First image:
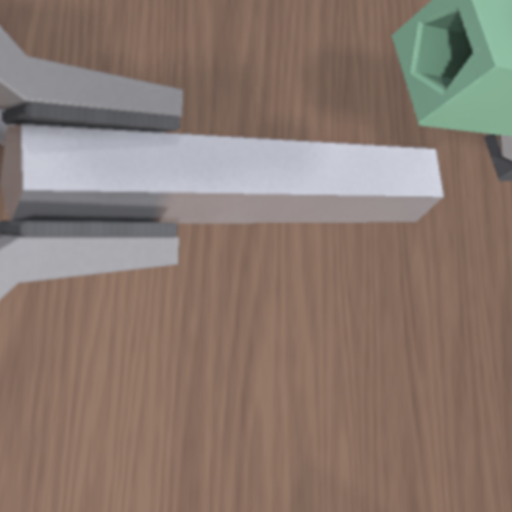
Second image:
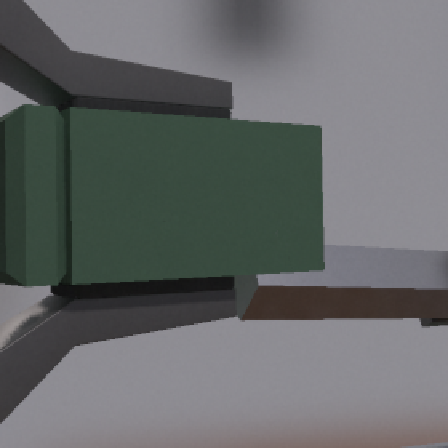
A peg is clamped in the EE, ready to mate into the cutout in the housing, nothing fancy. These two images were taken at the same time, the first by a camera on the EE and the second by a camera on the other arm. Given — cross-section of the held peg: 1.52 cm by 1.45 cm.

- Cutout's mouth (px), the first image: (439, 49)
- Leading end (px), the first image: (418, 181)
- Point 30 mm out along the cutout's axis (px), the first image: (319, 25)
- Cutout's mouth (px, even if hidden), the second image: (288, 201)
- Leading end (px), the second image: (239, 278)
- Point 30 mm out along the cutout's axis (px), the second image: (424, 202)
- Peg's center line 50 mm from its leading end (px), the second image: (438, 283)
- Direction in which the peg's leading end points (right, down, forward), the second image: [-0.80, -0.07, -0.60]
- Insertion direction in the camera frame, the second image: [-0.79, 0.00, -0.61]
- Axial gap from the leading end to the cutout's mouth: 0.002 m
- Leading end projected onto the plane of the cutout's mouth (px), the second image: (228, 279)
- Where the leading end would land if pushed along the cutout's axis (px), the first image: (426, 182)
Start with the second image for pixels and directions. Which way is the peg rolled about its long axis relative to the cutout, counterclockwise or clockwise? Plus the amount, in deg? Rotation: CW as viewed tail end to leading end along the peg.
Clockwise, 10°
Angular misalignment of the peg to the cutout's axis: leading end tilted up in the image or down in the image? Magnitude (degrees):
Up, 4°
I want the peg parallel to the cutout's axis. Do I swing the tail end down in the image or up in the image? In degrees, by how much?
Up, 4°
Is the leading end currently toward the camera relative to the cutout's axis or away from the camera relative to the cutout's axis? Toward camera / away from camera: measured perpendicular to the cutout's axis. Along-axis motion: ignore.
Away
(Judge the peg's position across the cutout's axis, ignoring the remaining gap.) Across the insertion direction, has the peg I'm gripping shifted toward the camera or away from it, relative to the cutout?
It has shifted away from the camera.
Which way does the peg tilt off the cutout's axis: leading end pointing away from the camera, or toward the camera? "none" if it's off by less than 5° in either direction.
none
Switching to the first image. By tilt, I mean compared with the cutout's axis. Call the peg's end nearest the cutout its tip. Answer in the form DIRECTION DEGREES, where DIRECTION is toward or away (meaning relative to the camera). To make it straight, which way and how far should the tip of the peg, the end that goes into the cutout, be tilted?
away 4
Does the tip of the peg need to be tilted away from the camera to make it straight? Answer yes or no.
yes
